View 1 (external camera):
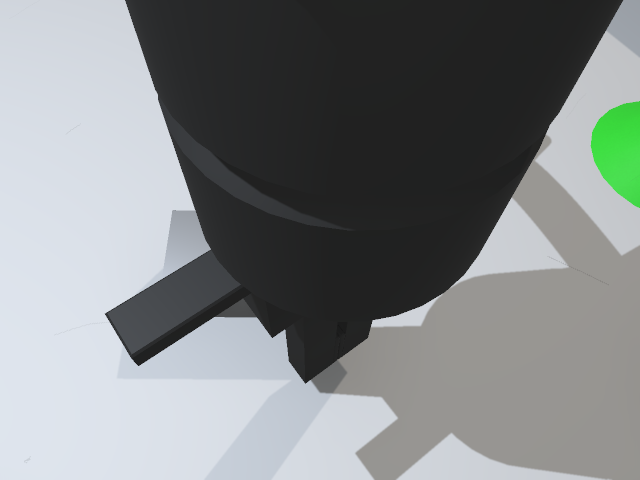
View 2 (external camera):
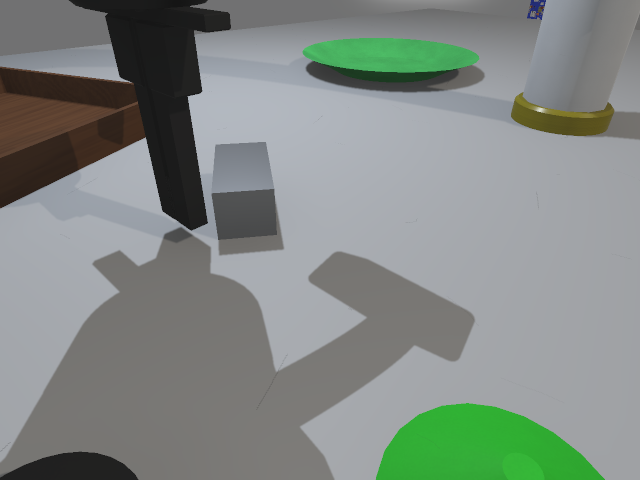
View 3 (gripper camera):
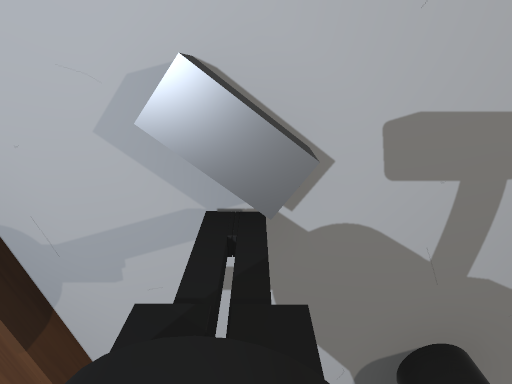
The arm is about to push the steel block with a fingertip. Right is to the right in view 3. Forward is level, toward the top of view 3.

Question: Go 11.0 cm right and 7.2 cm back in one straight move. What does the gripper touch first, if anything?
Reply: Nothing
